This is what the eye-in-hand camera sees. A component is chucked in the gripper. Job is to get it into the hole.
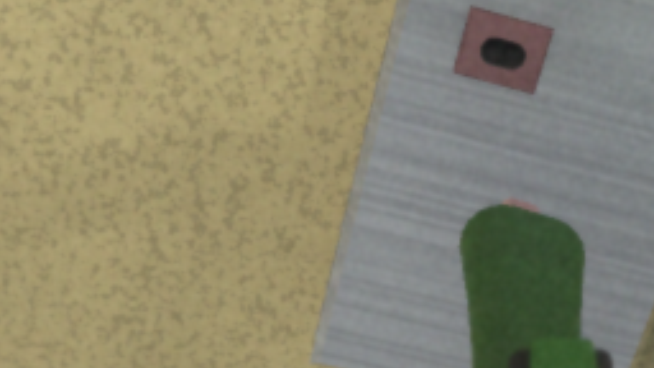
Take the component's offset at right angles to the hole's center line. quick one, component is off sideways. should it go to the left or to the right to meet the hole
to the left
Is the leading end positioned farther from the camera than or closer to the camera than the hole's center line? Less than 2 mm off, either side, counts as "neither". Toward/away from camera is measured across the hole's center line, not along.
farther
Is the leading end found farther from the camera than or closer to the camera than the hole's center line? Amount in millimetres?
farther, 8.9 mm
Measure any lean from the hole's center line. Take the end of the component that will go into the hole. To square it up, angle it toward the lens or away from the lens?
Toward the lens
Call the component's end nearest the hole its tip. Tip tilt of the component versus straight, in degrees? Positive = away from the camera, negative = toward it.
+2°
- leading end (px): (520, 211)
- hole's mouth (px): (502, 53)
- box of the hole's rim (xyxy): [481, 38, 524, 68]
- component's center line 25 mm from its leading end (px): (525, 323)
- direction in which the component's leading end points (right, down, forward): [0.01, -0.53, 0.85]
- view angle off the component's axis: 23 degrees
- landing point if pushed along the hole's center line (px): (516, 129)
